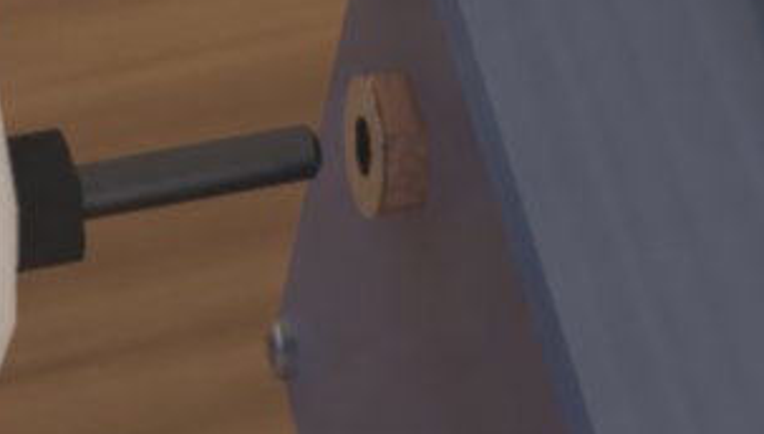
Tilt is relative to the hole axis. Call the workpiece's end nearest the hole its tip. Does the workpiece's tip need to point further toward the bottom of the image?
Yes
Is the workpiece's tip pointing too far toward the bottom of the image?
No
